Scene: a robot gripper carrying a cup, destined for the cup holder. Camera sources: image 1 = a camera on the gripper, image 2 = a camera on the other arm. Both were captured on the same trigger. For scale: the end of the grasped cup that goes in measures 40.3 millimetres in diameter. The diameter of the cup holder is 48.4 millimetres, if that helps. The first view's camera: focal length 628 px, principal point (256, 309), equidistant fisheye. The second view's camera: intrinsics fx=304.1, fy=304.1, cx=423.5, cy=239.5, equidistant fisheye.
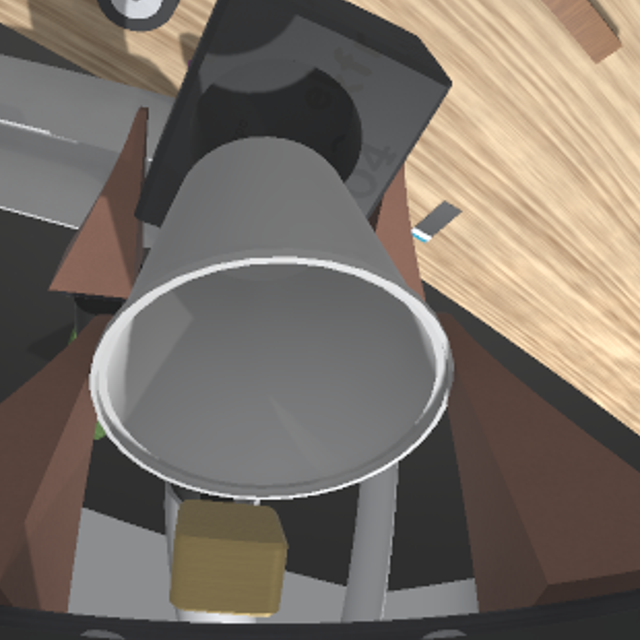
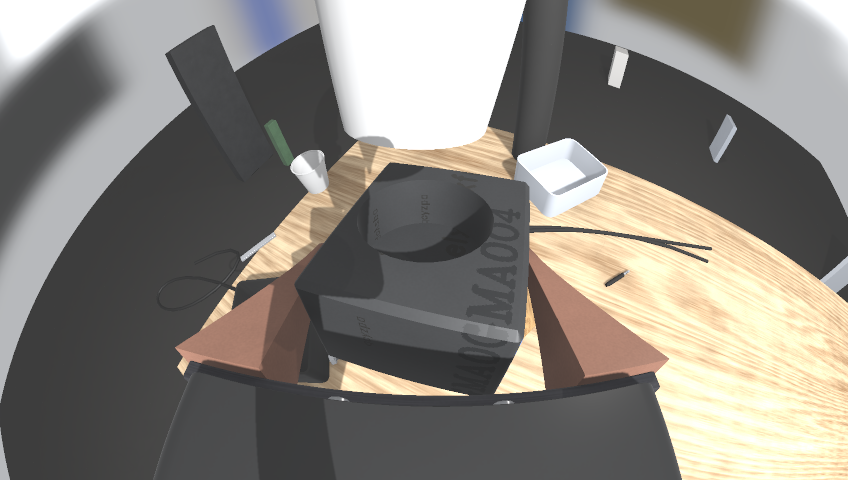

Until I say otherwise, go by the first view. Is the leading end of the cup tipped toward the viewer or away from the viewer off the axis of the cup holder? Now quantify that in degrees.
1° toward
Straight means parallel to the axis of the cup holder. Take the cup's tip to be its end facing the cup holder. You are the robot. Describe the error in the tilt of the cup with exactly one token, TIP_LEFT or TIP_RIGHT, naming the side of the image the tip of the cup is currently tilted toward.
TIP_LEFT
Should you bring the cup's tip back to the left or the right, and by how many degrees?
The right, 2°
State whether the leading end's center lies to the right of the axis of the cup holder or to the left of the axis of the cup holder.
Left
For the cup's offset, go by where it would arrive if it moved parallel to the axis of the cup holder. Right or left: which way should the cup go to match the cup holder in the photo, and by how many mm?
Right, 3.5 mm
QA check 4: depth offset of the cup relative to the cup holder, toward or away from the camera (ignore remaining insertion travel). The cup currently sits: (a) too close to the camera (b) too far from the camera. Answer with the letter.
b
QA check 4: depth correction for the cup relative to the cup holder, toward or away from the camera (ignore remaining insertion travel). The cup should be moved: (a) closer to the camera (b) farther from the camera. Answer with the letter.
a
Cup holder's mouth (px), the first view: (275, 140)
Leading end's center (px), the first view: (262, 214)
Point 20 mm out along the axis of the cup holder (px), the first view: (276, 174)
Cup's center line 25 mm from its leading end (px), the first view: (266, 281)
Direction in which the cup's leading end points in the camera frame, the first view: [-0.02, -0.66, 0.75]
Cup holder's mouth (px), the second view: (425, 213)
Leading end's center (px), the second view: (414, 120)
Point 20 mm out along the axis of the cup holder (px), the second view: (425, 162)
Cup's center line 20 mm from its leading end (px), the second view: (417, 51)
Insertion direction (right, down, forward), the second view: [0.00, 0.76, 0.65]
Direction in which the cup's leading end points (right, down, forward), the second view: [-0.04, 0.75, 0.66]
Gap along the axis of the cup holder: 34.9 mm
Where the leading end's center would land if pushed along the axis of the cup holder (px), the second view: (416, 218)
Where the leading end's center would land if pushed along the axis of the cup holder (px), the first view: (263, 148)
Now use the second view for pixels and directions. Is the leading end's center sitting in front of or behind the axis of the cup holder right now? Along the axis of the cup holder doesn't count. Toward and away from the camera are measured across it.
In front
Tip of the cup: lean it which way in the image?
Right
